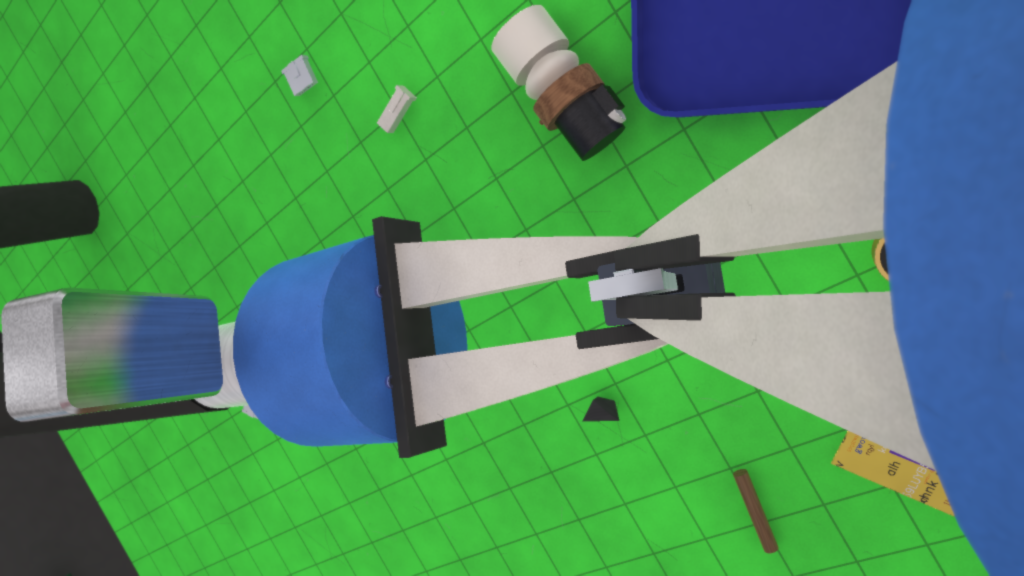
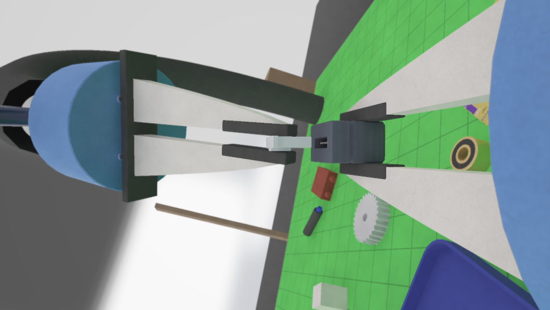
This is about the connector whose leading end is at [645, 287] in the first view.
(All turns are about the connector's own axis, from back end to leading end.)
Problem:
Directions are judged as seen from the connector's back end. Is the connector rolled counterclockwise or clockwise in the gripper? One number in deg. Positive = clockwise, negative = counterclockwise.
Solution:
-8

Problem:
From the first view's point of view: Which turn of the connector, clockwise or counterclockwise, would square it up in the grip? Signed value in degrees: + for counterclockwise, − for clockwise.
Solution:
-8
